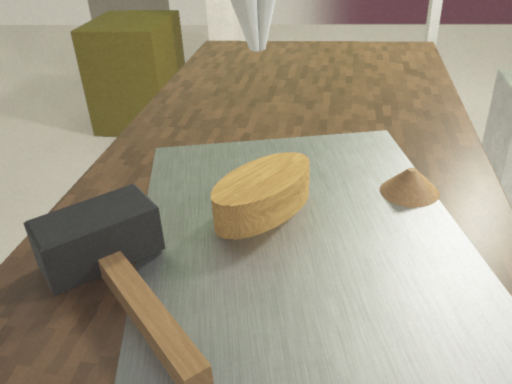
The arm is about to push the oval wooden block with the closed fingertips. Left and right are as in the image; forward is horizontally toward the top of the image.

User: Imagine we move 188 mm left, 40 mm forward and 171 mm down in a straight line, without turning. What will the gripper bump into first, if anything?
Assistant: The mallet
